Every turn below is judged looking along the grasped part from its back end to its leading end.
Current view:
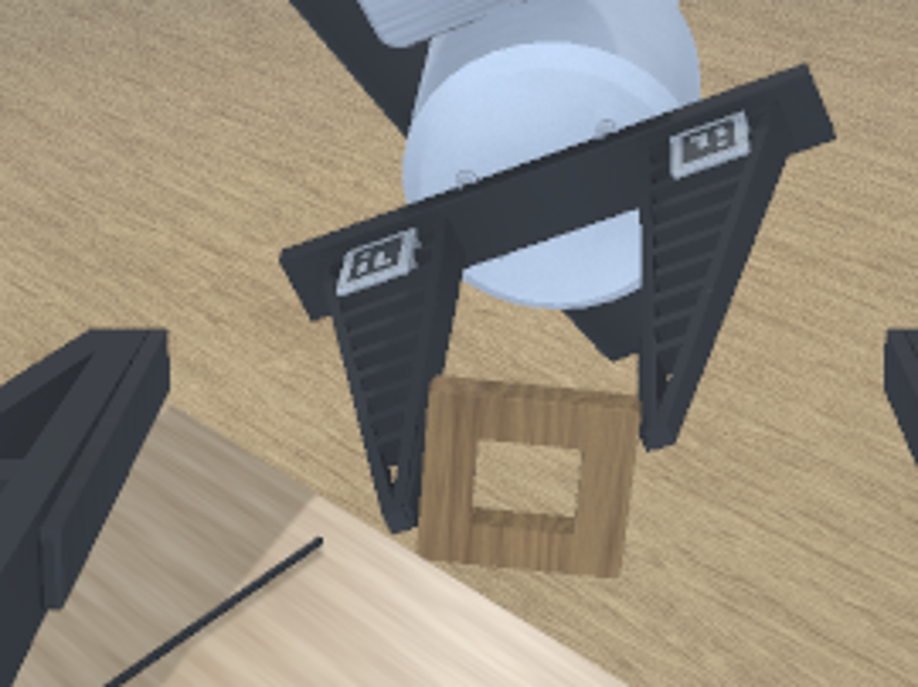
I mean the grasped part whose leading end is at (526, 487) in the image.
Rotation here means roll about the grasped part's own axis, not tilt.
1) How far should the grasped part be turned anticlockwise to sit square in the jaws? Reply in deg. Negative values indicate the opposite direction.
-28
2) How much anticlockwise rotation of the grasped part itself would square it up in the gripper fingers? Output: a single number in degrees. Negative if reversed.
-28
